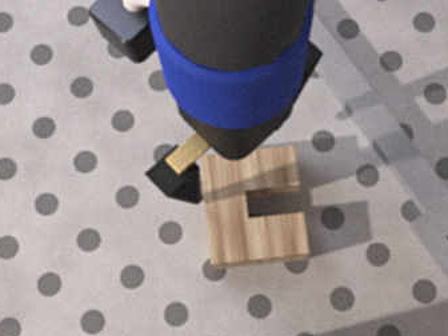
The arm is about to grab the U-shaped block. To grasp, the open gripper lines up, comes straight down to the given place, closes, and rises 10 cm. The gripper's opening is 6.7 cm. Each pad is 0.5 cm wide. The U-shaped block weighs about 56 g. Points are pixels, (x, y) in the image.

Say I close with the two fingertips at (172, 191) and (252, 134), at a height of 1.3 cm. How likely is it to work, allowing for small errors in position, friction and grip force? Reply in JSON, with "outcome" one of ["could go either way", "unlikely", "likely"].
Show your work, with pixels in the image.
Way in: clear.
The fingers overlap it by 1.0 cm from their tips.
They meet a corner or a slope.
That's too steep for friction to hold.
Answer: {"outcome": "unlikely"}
